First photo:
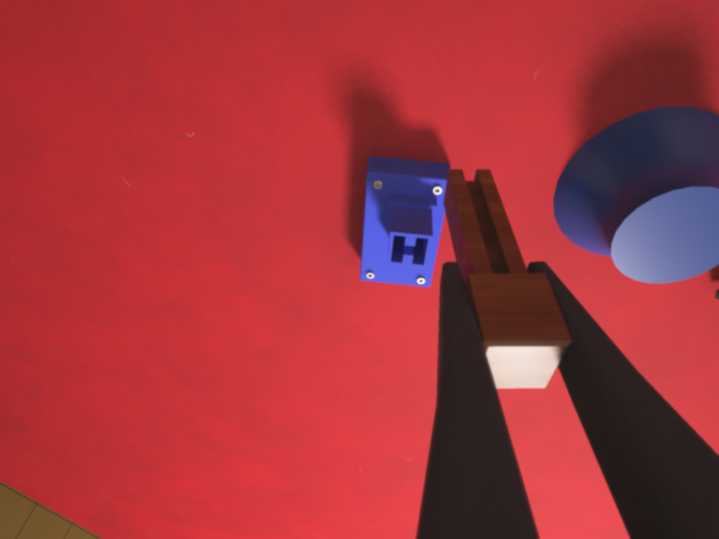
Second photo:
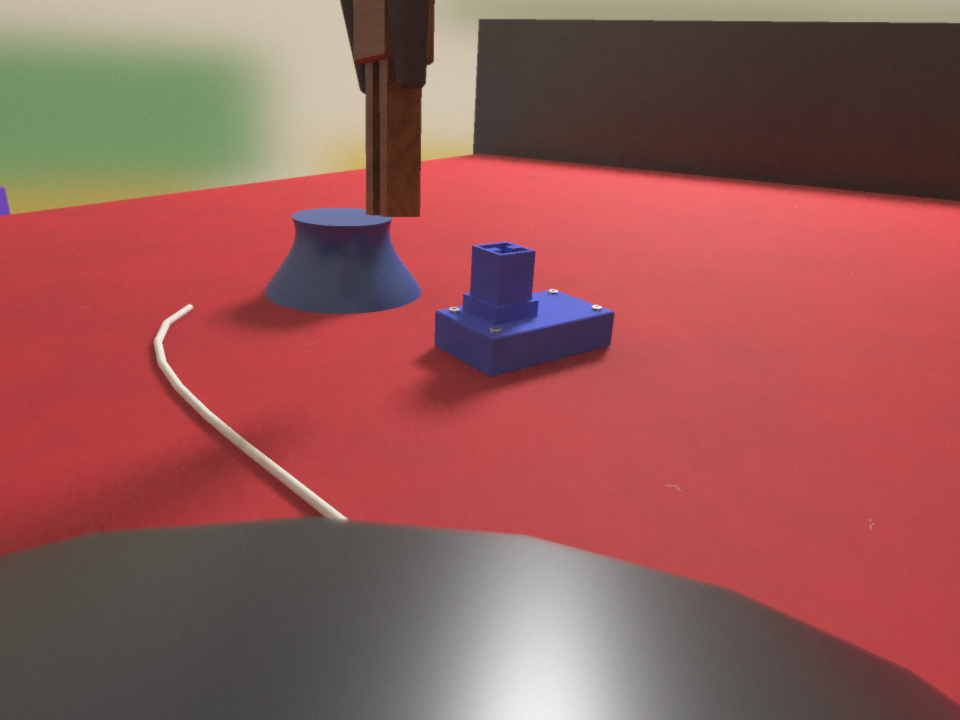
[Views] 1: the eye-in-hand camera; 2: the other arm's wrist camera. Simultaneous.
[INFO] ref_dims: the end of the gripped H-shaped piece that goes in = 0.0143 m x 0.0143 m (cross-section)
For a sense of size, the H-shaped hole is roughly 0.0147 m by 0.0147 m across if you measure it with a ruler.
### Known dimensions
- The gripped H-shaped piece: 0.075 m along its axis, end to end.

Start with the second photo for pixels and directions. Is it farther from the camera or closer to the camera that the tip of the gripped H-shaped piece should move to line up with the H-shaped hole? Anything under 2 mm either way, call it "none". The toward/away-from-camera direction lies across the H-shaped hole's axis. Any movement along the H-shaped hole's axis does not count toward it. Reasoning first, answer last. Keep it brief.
The second photo: leading end at (393, 215), H-shaped hole at (503, 248)
The first photo: leading end at (465, 186), H-shaped hole at (409, 250)
Let g be the gap along the axis, d the offset away from the second photo's camera, and s the offset to the right in the second photo
s ≈ -42.6 mm
In the second photo it looks 9.3 mm out along the axis: 0.98 g + 0.22 d + 0.02 s = 9.3
In the first photo it looks 19.2 mm across the axis (right is positive): 0.76 d - 0.65 s = 19.2
Solving: g = 12.9 mm, d = -11.2 mm
Answer: Farther
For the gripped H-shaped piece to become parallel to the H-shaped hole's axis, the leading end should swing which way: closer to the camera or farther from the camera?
Farther
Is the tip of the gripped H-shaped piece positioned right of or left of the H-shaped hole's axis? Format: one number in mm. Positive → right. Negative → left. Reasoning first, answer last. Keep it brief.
Leading end at (393, 215), H-shaped hole at (503, 248)
Gap along the axis ≈ 12.8 mm
Pushed straight in, it lands at (393, 250)
Its miss has a component of 110.6 px left
Scale that way ≈ 2.6 px/mm
Offset = 110.6 / 2.6 = 42.5 mm
Answer: -42.5
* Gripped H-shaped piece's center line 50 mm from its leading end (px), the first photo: (496, 291)
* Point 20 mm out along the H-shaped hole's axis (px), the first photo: (408, 281)
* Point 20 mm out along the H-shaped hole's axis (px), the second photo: (507, 196)
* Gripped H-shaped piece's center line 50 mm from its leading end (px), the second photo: (393, 69)
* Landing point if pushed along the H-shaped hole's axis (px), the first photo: (463, 168)
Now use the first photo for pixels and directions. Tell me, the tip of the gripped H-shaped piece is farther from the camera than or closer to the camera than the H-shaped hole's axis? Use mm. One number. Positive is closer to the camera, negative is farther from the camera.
+37.7
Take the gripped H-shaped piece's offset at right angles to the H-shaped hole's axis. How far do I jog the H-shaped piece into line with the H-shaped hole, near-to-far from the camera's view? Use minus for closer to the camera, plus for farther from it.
+37.7 mm
